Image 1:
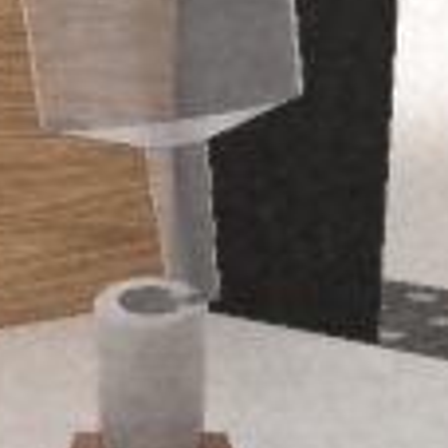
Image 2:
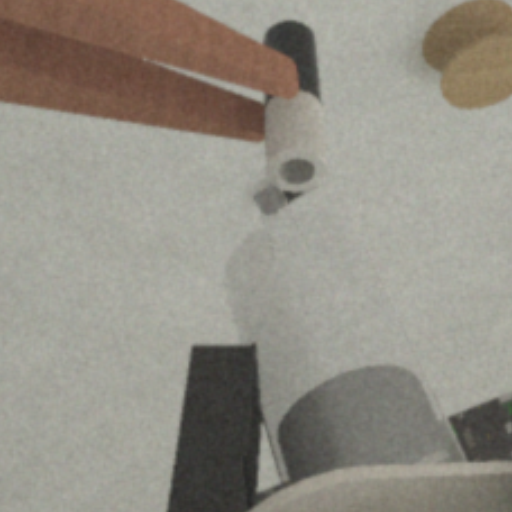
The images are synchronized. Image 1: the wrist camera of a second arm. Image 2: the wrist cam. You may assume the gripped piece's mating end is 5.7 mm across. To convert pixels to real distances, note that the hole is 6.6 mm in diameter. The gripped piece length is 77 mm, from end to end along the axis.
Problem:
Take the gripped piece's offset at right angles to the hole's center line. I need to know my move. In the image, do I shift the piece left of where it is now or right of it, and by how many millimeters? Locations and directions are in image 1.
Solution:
Left of it, 4.2 mm
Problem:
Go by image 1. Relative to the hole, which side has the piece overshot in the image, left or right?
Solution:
Right
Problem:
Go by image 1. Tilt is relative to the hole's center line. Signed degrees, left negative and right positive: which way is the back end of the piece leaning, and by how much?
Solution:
-8°
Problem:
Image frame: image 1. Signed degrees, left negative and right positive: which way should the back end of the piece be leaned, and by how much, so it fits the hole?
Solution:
+8°
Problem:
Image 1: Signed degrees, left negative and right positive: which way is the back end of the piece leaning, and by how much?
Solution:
-8°
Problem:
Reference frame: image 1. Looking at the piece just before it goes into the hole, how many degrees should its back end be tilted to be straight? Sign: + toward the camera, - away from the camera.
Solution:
+12°
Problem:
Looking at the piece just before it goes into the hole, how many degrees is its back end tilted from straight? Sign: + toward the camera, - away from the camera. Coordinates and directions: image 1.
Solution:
-12°
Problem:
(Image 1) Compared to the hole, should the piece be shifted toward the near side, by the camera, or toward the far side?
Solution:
Toward the far side, 3.9 mm.
